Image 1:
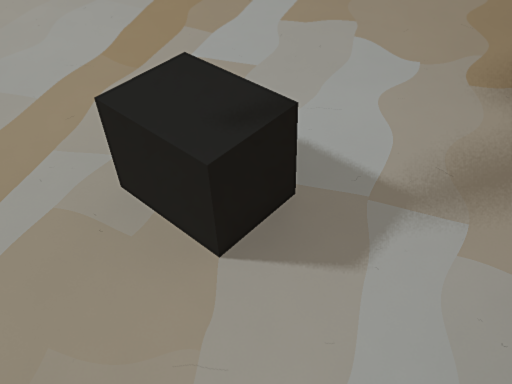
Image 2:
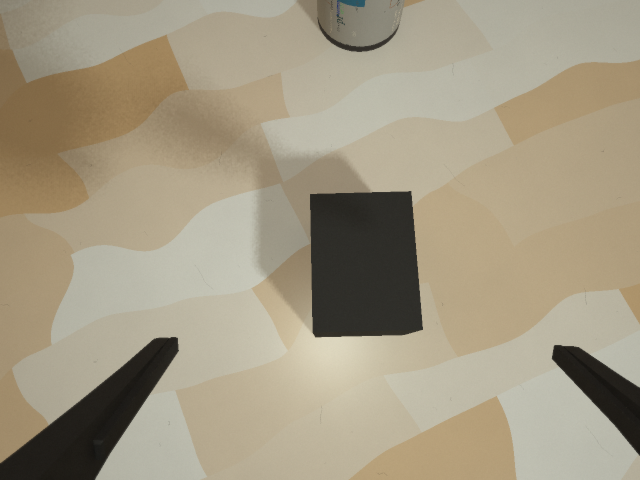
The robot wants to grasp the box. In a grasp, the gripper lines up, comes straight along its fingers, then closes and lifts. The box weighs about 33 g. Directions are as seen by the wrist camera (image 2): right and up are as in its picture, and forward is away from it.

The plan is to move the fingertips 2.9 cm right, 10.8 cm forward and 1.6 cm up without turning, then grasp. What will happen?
It's held firmly, and lifts cleanly.

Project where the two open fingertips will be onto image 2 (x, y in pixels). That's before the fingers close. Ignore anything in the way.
(302, 263) and (496, 266)

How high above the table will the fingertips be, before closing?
1.1 cm
